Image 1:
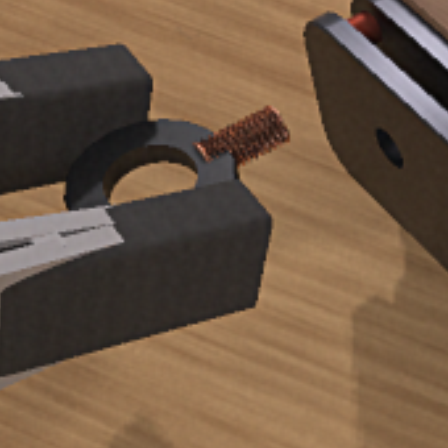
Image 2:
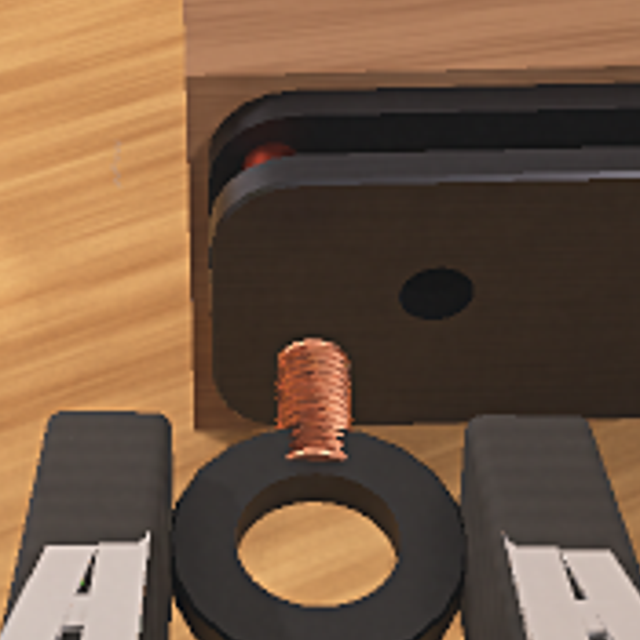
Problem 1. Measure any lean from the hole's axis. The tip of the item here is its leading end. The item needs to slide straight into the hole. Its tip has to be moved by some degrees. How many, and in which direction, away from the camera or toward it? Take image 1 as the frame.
2 degrees, away from the camera.
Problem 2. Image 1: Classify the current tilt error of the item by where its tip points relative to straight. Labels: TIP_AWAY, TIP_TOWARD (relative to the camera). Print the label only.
TIP_TOWARD
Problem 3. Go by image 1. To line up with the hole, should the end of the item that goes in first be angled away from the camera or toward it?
away
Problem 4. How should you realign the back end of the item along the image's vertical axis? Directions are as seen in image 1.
Tilt it down
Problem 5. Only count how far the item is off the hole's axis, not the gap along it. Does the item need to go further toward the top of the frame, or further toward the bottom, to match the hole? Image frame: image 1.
Further toward the bottom
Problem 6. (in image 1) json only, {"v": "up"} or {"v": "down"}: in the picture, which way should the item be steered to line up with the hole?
{"v": "down"}
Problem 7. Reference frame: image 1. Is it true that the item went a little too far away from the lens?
Yes
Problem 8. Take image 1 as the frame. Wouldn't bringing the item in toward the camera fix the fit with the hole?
Yes
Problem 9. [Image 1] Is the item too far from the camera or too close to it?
Too far from the camera, by 5.5 mm.
